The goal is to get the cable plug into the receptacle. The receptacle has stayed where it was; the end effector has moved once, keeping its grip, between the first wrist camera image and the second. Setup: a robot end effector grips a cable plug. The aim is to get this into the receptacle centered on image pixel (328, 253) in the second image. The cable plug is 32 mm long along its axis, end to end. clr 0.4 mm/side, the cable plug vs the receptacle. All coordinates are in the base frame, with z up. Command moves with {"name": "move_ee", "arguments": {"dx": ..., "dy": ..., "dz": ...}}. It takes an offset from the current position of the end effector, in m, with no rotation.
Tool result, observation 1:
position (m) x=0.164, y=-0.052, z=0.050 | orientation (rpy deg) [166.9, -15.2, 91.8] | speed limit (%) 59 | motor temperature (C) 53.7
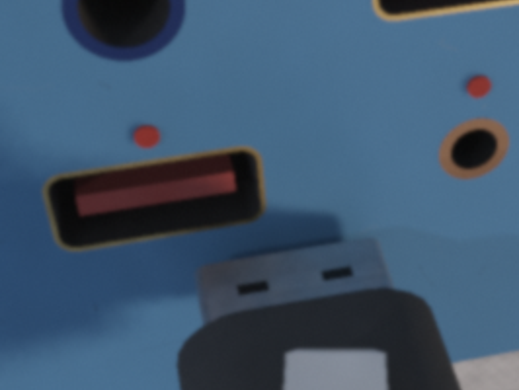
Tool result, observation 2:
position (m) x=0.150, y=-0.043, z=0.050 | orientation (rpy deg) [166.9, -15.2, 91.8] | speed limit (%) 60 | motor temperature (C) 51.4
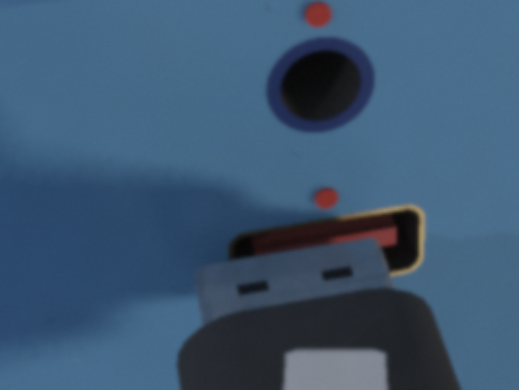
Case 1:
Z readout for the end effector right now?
0.050 m
